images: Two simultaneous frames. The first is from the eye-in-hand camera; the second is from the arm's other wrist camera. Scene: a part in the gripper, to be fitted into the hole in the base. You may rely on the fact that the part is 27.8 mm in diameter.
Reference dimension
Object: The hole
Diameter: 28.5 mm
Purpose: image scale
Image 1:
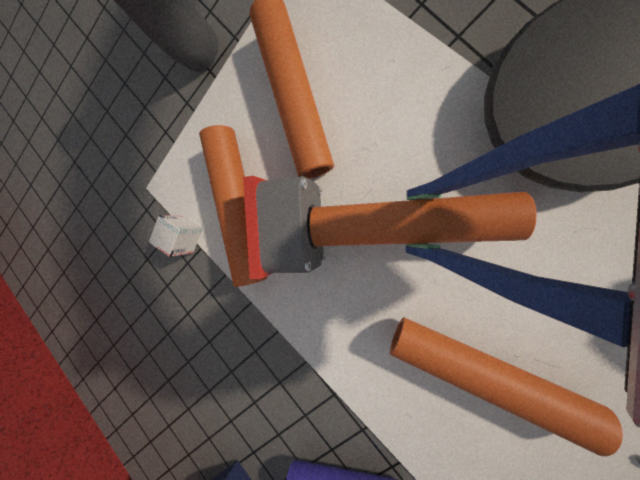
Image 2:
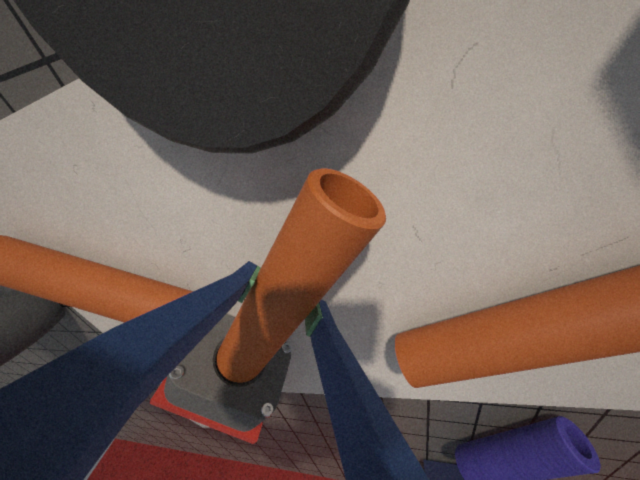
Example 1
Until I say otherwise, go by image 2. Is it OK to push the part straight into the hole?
Yes. It's lined up and straight, so guide it straight in.

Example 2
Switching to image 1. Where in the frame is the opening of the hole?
[313, 226]

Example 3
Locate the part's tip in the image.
[316, 226]

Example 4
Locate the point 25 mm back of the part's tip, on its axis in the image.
[351, 225]

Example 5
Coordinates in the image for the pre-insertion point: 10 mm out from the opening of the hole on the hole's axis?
[327, 226]

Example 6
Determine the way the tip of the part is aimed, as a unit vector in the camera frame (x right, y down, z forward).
[-0.96, 0.03, 0.28]

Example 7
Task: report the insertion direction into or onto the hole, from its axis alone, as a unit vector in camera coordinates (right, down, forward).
[-0.96, 0.03, 0.28]

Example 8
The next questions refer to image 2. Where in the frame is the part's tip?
[241, 357]

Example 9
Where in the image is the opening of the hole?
[240, 357]

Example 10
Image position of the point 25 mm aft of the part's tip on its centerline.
[254, 338]

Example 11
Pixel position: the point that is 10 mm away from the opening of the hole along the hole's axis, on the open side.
[245, 350]

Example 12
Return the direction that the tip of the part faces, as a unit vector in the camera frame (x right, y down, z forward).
[-0.45, 0.67, 0.59]

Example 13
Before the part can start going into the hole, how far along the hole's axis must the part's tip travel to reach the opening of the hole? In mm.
1.7 mm

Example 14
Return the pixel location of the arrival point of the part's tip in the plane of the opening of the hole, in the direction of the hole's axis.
[240, 358]

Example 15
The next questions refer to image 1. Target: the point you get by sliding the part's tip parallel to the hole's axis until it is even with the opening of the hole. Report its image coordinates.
[313, 226]

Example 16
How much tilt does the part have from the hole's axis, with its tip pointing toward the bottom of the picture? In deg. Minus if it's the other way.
0
